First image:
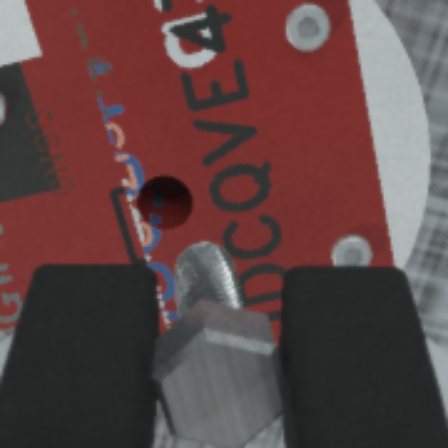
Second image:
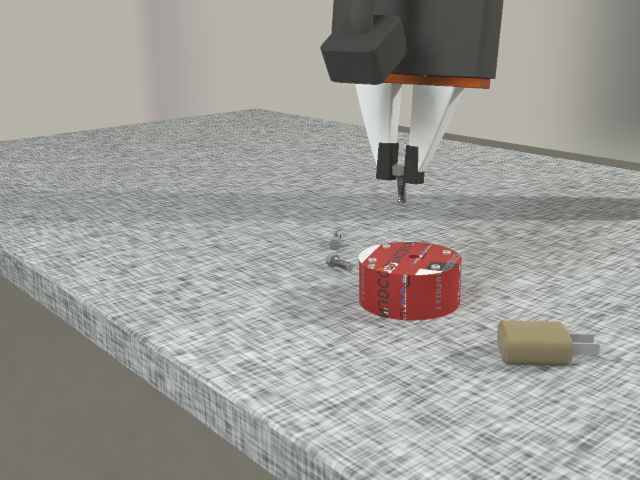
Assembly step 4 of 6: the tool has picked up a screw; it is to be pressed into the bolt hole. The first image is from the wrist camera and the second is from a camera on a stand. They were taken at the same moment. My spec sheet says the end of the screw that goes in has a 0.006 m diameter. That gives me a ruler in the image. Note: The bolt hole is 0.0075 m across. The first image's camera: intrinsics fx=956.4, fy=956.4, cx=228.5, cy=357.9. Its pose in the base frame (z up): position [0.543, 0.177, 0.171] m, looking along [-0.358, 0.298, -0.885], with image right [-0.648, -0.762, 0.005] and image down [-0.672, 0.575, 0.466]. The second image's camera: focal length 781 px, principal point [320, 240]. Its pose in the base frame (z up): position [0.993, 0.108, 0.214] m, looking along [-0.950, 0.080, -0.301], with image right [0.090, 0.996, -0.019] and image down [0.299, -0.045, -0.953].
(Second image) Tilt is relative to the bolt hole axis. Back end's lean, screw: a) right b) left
b
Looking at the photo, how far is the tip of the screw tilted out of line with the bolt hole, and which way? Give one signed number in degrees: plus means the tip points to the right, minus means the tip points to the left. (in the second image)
4°
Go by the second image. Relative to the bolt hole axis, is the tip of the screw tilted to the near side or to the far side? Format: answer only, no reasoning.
near side
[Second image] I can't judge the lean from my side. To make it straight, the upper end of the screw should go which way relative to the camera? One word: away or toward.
toward
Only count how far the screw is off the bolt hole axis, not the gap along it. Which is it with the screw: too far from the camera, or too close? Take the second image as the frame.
Too close to the camera, 2.0 mm.
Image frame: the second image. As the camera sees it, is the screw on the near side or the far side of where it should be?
the near side
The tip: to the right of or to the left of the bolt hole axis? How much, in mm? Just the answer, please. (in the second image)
left, 7.9 mm
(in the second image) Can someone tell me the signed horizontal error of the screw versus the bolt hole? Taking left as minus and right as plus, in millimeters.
-7.9 mm
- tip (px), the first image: [204, 269]
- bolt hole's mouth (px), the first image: [164, 203]
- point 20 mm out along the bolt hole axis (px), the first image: [155, 259]
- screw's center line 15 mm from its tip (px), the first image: [214, 338]
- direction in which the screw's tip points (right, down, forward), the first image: [-0.08, -0.46, 0.88]
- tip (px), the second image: [402, 202]
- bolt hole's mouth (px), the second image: [413, 256]
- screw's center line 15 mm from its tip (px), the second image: [401, 179]
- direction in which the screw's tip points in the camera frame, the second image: [0.08, 0.96, 0.26]
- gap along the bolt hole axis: 36.7 mm
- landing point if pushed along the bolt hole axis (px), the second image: [401, 257]
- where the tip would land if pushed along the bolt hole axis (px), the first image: [209, 161]
